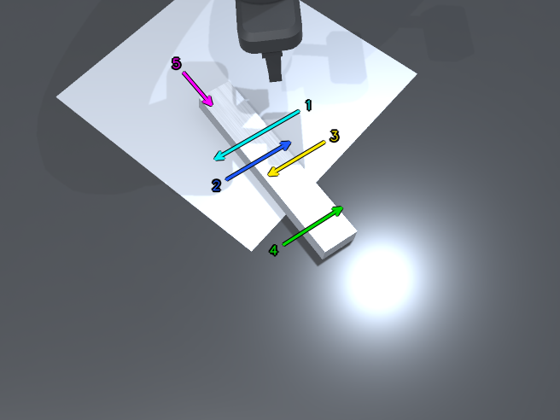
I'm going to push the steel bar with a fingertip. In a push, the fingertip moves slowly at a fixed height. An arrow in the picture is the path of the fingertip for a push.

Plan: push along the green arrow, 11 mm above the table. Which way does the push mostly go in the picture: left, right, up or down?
right

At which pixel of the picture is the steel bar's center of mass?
(273, 165)

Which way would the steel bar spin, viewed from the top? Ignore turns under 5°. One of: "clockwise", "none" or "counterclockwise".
counterclockwise
